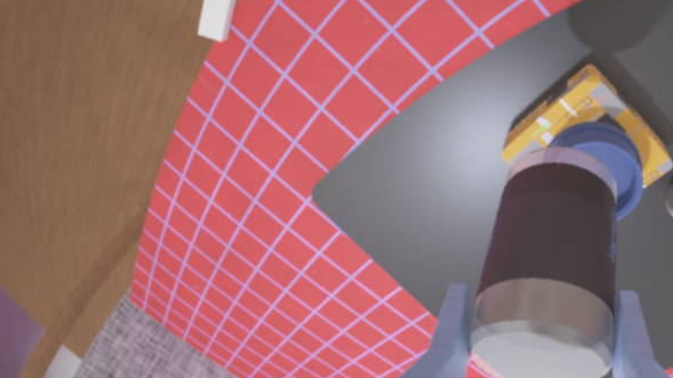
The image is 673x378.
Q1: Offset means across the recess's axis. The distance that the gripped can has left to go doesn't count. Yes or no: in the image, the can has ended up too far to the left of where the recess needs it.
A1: Yes

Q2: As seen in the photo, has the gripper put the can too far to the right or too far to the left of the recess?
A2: It has put it too far to the left.

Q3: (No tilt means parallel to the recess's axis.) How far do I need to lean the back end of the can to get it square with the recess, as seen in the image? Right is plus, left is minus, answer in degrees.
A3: 6°

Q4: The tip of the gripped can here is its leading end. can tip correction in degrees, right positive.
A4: -6

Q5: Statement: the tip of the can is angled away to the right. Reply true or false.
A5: true

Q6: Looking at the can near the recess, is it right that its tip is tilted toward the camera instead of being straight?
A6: Yes

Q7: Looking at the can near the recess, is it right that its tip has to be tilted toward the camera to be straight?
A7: No

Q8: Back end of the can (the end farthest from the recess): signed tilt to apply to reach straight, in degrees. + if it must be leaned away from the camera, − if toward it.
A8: -11°

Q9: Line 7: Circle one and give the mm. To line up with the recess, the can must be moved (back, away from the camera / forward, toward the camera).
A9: Back, away from the camera, 34 mm
